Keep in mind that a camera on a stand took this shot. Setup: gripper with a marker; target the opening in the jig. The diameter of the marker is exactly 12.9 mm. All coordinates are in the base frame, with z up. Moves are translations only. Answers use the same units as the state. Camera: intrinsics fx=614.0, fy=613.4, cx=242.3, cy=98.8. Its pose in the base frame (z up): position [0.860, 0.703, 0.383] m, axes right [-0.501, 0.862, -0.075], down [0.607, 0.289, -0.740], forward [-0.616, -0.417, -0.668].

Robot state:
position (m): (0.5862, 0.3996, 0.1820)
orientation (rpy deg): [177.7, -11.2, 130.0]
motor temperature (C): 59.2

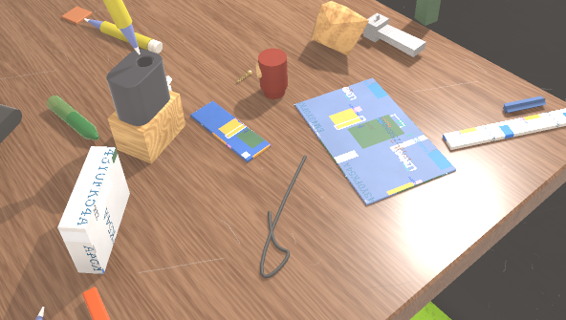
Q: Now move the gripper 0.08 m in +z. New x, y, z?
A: (0.5862, 0.3996, 0.2620)
